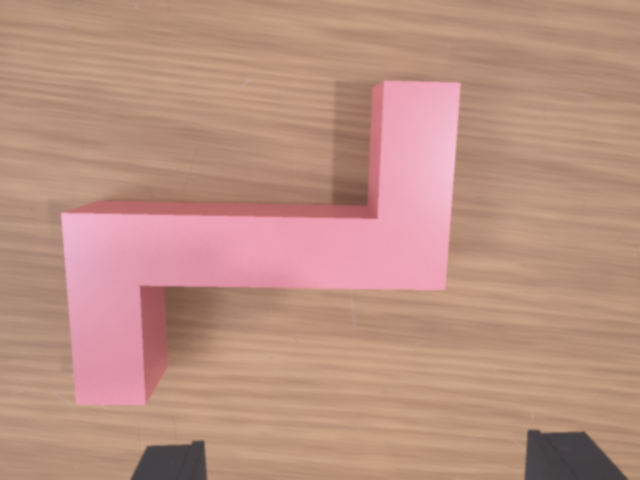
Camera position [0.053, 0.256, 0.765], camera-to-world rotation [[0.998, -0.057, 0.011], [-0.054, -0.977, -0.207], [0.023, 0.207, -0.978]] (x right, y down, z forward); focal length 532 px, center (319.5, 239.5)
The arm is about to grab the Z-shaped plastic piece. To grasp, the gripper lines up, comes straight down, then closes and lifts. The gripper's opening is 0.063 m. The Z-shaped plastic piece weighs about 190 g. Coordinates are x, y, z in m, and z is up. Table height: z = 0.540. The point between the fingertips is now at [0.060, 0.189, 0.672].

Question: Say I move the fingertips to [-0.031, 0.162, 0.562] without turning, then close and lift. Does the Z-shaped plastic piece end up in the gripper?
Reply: Yes.
